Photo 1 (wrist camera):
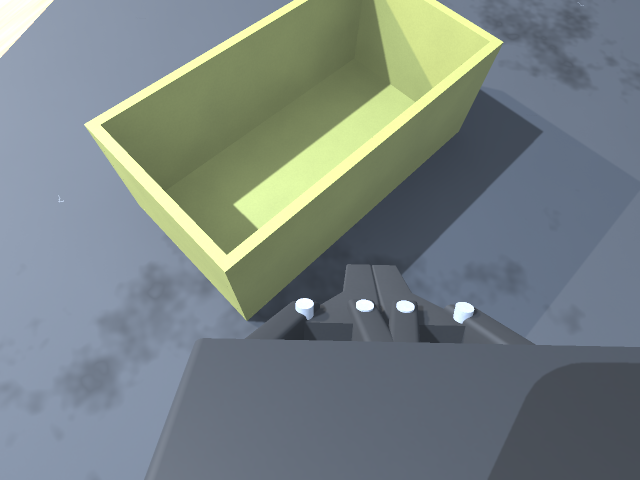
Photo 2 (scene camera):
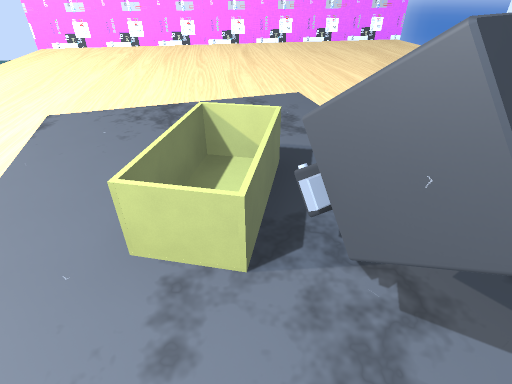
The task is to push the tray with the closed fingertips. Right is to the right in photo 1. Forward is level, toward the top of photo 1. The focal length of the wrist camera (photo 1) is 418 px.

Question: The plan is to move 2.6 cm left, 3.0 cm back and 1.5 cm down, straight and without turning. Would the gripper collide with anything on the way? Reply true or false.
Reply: false

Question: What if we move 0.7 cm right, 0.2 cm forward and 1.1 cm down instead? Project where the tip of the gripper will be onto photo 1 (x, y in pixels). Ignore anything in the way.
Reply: (385, 293)
